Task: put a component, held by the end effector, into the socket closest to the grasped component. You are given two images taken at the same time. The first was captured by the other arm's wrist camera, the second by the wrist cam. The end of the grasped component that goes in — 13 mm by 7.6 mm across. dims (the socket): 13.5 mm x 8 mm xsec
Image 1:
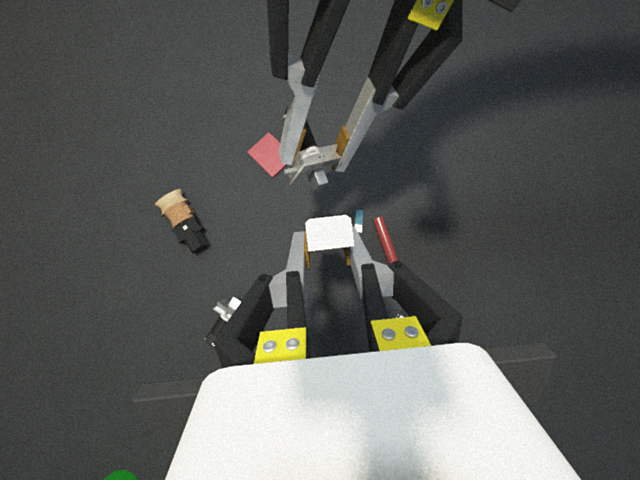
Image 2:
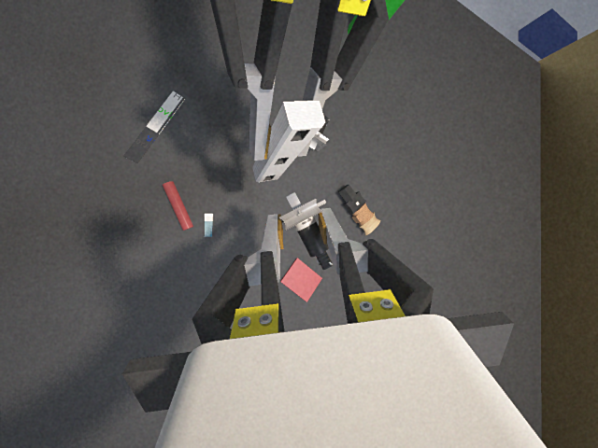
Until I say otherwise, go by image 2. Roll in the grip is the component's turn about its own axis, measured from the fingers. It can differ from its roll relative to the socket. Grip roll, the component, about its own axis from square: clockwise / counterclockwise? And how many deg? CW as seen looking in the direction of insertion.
Hard to tell from this view: probably between 16.0 degrees clockwise and 12.0 degrees counterclockwise. I'd look again from closer, or from another side.
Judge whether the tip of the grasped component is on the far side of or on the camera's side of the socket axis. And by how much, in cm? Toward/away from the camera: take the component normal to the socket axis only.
0.0 cm
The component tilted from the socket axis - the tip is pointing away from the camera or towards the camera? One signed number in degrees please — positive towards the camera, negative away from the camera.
6.0
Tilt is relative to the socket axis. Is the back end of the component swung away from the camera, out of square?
Yes
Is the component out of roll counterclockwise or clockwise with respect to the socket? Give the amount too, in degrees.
Can't tell exactly from this view: probably between 11.0 degrees counterclockwise and 39.0 degrees counterclockwise. A closer look or another angle would help.
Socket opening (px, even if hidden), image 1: [325, 225]
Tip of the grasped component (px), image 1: [320, 186]
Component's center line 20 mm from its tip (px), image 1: [310, 161]
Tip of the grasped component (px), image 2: [290, 195]
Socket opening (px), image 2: [281, 161]
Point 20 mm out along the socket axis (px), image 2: [287, 185]
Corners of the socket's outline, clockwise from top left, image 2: [278, 158], [288, 157], [283, 163], [274, 164]
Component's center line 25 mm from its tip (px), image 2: [305, 224]
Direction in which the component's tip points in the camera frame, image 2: [-0.46, -0.89, -0.01]
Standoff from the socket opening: 2.8 cm
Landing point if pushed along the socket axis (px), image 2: [281, 161]
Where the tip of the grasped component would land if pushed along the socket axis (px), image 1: [325, 225]
